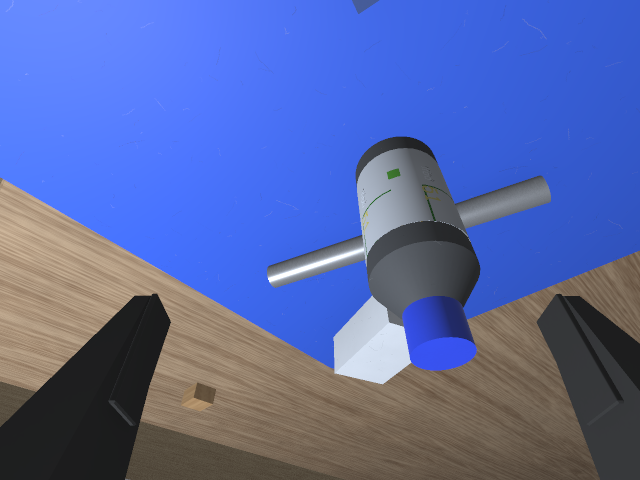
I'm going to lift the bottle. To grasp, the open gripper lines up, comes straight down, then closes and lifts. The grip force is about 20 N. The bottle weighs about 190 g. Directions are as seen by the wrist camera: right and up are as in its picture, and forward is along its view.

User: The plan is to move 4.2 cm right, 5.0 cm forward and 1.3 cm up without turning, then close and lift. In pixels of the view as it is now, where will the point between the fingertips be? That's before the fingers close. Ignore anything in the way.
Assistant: (446, 253)

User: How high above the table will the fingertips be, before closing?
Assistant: 11.3 cm

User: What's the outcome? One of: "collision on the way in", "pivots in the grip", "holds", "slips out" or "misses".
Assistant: misses
